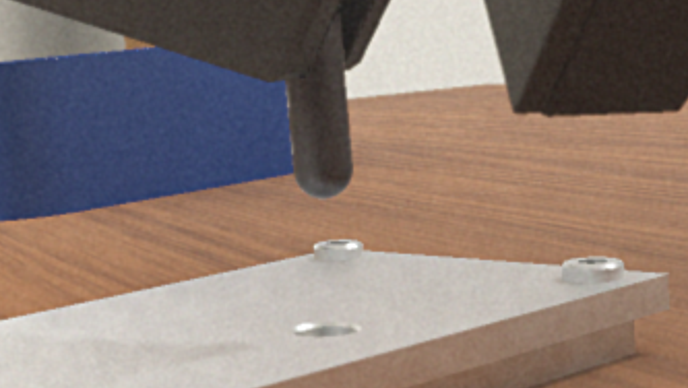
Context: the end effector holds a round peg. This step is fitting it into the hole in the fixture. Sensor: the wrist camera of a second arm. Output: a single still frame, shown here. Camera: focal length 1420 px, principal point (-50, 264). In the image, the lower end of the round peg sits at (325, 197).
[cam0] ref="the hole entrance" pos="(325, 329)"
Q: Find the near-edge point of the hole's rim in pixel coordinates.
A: (325, 336)
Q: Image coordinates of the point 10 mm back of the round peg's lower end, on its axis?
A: (317, 100)
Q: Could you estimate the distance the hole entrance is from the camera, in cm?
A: 15.2 cm
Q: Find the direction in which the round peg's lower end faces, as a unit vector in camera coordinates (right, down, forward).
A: [0.12, 0.98, 0.15]
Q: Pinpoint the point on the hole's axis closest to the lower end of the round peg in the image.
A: (317, 198)
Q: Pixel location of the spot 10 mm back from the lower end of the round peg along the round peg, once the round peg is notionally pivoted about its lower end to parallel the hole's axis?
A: (319, 99)
